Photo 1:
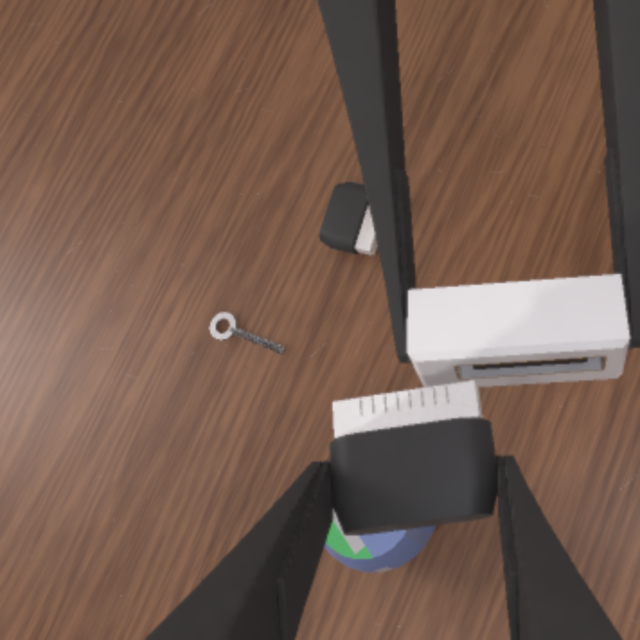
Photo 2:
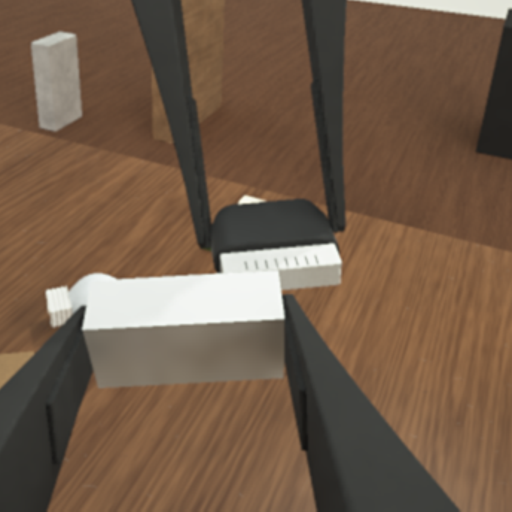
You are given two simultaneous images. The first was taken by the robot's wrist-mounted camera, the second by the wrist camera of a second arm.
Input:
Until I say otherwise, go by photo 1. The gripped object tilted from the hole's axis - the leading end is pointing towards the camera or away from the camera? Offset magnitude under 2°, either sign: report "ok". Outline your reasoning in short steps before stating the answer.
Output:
If it were straight, the gripped object would be seen about 72° from end-on
It's seen about 75° from end-on
Its tail end leans 75 - 72 = 3° away from the camera, so its leading end points towards the camera
Answer: towards

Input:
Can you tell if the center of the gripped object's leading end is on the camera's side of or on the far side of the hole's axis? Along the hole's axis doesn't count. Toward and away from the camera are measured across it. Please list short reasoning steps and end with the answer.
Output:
Photo 1: leading end at (406, 394), hole at (530, 367)
Photo 2: leading end at (282, 279), hole at (179, 299)
Let g be the gap along the axis, d the offset away from photo 1's camera, and s the offset to the right in photo 1
s ≈ -26.9 mm
In photo 1 it looks 4.1 mm out along the axis: 0.94 g + 0.33 d + 0.03 s = 4.1
In photo 2 it looks 5.7 mm out along the axis: 0.75 g - 0.65 d - 0.13 s = 5.7
Solving: g = 4.6 mm, d = 1.9 mm
Answer: far side

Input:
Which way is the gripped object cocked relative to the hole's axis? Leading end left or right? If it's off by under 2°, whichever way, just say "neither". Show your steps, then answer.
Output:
Leading end at (406, 394)
20 mm back along its center line: (415, 490)
If it were straight, that would be at (406, 489)
The difference has a component of 8.5 px right
At about 4.87 px/mm, that's 8.5 / 4.87 = 1.7 mm
Its tail end leans asin(1.7 / 20) = 5° that way, so its leading end points left
Answer: left

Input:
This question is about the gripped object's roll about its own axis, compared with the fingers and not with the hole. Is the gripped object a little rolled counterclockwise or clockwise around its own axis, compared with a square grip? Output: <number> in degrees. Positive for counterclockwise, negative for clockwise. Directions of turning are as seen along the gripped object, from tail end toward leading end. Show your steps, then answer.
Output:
Across its leading end, its midline runs from (337, 405) to (476, 384)
Square in the fingers, that would run from (335, 403) to (477, 386)
So it's rolled about 7° counterclockwise
Answer: 7
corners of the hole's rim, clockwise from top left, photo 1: (456, 366), (604, 356), (602, 369), (460, 378)
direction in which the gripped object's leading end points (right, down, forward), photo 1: [-0.11, -0.90, 0.42]
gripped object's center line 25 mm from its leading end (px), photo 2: (266, 220)
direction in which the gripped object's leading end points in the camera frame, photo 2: [0.10, 0.52, -0.85]
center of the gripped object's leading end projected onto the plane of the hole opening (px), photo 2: (284, 292)
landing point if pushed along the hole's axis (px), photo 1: (406, 375)
